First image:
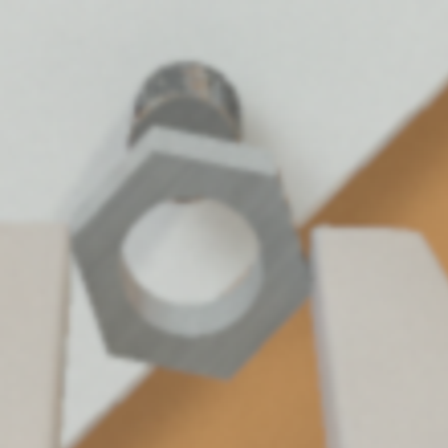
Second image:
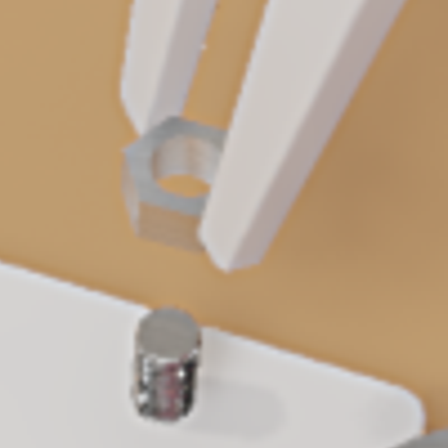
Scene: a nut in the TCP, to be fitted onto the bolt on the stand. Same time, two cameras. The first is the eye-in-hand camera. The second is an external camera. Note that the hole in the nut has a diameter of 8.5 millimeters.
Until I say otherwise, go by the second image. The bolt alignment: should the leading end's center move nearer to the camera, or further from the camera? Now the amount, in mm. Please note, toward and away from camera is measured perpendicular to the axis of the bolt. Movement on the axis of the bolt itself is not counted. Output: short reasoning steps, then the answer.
Leading end at (183, 203), bolt at (168, 333)
Gap along the axis ≈ 24.7 mm
Pushed straight on, it lands at (171, 325)
Its miss has a component of 8.4 px further from the camera
Scale that way ≈ 7.14 px/mm
Offset = 8.4 / 7.14 = 1.2 mm
=> nearer, 1.2 mm
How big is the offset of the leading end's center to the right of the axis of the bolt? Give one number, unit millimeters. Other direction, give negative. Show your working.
Leading end at (183, 203), bolt at (168, 333)
Gap along the axis ≈ 24.7 mm
Pushed straight on, it lands at (171, 325)
Its miss has a component of 2.1 px to the right
Scale that way ≈ 8.51 px/mm
Offset = 2.1 / 8.51 = 0.2 mm
=> 0.2
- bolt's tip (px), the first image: (184, 148)
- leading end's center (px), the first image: (190, 237)
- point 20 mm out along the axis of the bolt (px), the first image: (177, 208)
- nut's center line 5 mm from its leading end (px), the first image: (191, 258)
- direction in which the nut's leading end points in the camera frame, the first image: [0.01, -0.26, 0.97]
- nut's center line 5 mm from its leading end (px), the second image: (186, 176)
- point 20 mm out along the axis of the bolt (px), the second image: (177, 236)
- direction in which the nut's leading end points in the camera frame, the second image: [-0.04, 0.67, 0.74]
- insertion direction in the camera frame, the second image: [-0.02, 0.64, 0.77]
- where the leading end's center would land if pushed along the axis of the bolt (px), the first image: (196, 160)
